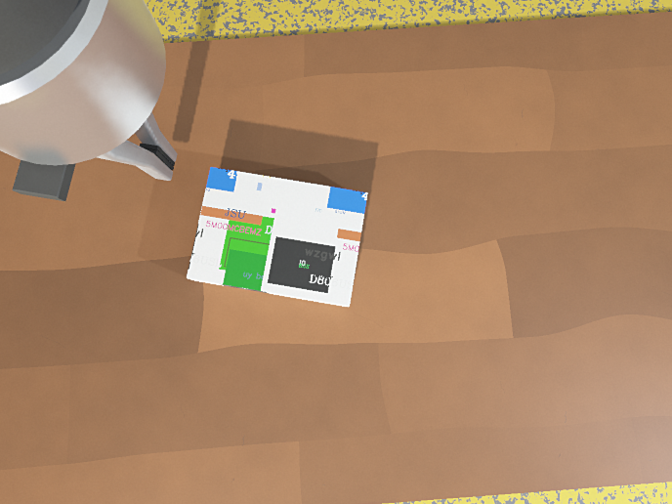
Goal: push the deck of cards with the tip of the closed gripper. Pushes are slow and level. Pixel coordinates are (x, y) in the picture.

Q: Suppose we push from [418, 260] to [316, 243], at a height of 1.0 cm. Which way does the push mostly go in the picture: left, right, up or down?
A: left

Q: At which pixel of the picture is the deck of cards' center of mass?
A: [279, 237]

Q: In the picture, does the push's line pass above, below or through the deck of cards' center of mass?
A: Through it

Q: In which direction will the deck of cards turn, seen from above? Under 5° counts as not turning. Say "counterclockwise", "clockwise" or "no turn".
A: no turn
